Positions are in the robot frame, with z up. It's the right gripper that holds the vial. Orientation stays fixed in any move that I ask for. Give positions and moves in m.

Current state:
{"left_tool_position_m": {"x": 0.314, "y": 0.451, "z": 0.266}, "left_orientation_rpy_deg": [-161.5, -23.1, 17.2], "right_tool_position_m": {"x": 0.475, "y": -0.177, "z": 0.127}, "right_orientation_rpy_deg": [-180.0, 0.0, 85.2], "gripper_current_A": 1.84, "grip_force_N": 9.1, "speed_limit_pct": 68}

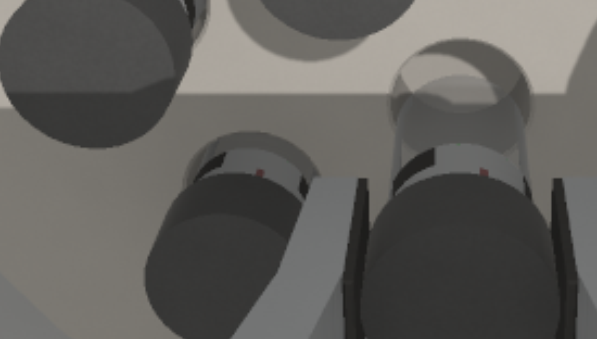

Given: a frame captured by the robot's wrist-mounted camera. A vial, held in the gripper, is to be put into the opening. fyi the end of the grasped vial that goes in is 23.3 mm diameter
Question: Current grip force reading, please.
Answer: 9.1 N
